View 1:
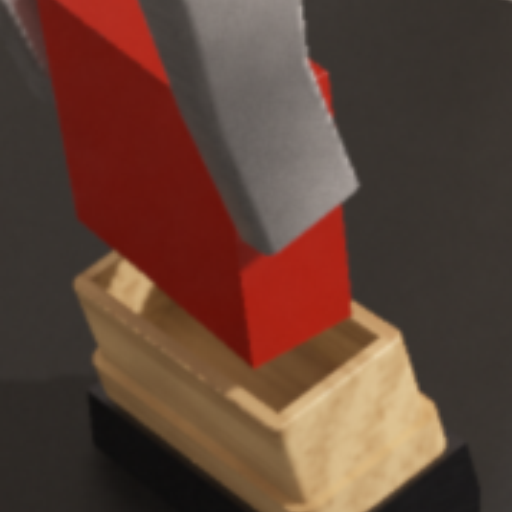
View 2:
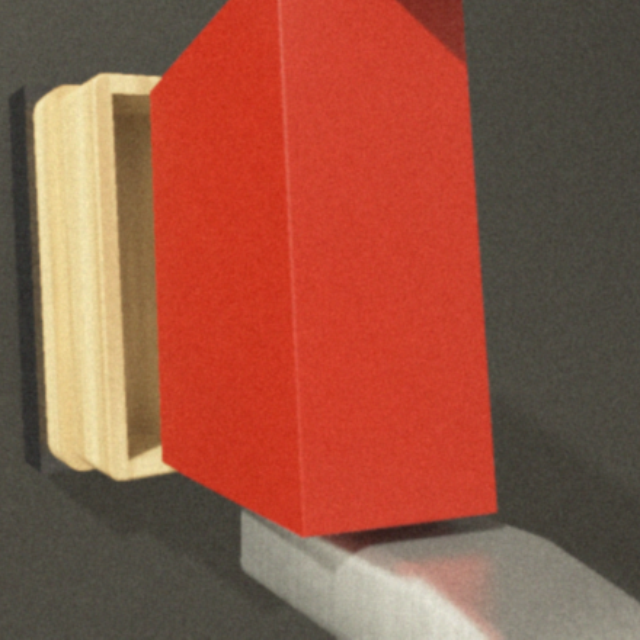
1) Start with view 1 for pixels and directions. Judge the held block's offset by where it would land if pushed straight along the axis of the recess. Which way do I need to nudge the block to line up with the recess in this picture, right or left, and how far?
Right, 0.8 mm
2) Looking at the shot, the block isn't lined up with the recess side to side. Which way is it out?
Left
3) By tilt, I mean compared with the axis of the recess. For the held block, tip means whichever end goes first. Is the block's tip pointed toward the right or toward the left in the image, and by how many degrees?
Toward the left, 9°
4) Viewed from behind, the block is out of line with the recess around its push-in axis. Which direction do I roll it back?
Counterclockwise
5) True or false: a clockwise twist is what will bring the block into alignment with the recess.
False
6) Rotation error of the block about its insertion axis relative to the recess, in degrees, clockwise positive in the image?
+2
